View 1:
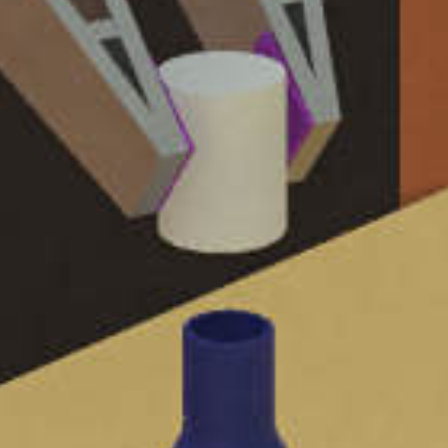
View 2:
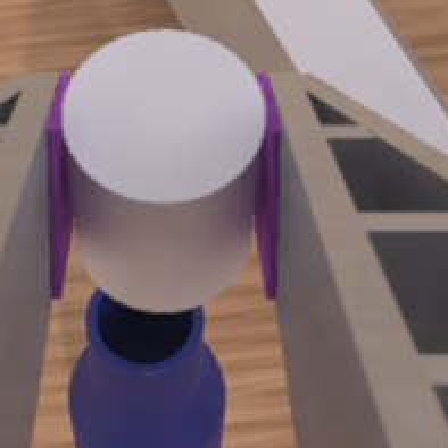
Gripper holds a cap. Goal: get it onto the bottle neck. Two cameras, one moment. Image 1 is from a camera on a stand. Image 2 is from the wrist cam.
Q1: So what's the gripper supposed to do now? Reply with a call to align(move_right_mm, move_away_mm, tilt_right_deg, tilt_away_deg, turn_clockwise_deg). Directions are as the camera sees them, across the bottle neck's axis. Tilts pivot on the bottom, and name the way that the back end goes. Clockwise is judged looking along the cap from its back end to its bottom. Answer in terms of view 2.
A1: align(-2.1, -2.4, 0, 0, 0)
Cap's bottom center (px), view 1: (222, 229)
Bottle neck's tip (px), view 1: (228, 327)
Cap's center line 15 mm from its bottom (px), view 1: (221, 128)
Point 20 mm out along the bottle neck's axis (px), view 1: (226, 195)
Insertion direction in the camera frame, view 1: [0.02, 0.93, 0.36]
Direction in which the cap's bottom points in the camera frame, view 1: [0.02, 0.93, 0.36]
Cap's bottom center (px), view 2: (163, 231)
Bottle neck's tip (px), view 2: (144, 317)
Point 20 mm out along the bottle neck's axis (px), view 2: (142, 236)
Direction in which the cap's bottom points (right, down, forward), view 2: [0.00, 0.58, 0.82]
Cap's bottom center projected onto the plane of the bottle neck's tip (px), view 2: (163, 297)
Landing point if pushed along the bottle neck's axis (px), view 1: (223, 336)
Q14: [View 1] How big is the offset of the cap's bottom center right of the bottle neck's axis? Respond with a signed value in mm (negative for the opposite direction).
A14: -0.6
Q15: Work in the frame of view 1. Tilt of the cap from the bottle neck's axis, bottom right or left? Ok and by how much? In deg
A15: 0°
